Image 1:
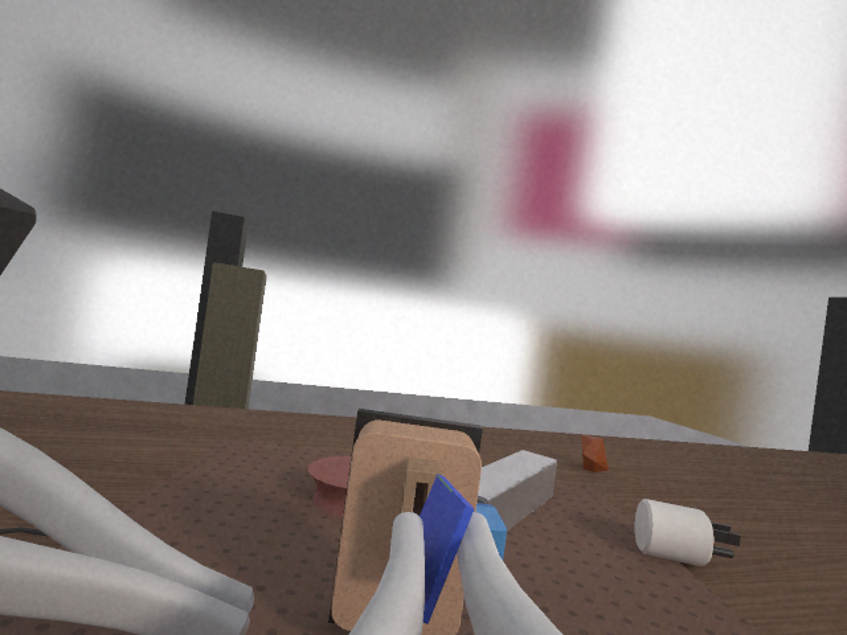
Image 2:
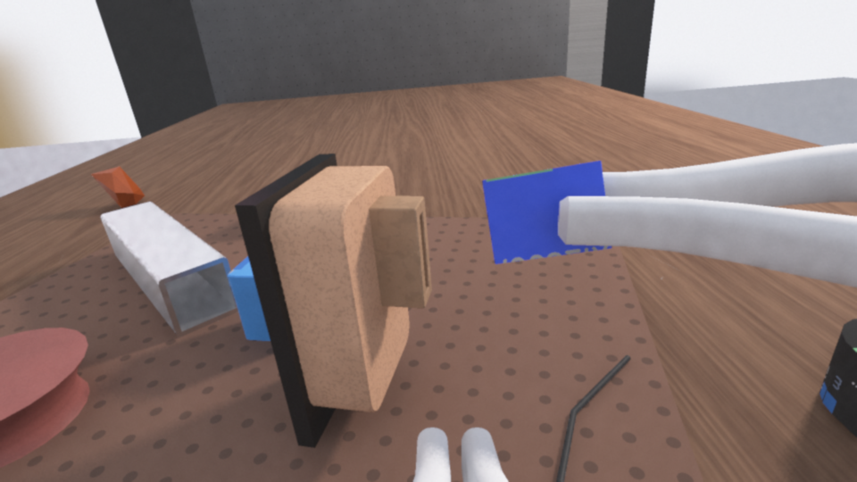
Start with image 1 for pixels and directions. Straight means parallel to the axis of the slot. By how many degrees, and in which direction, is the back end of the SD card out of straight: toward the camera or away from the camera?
7°, toward the camera
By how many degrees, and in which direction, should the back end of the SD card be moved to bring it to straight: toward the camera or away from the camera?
7°, away from the camera
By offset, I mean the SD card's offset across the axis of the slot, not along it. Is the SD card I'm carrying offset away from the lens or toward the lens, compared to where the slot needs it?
It's offset toward the lens.
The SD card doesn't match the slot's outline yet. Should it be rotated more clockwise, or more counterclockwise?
It should be rotated more counterclockwise.
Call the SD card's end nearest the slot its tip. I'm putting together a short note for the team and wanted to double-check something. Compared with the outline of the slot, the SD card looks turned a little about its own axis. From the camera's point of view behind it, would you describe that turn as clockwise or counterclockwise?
Clockwise
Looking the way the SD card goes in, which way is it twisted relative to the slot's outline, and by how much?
Clockwise, 17°
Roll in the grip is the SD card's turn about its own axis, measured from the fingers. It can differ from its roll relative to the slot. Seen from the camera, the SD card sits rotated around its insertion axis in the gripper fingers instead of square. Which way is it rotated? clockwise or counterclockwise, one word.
clockwise
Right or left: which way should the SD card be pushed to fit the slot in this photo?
It should be pushed to the left.
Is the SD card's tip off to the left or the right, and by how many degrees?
The left, 8°
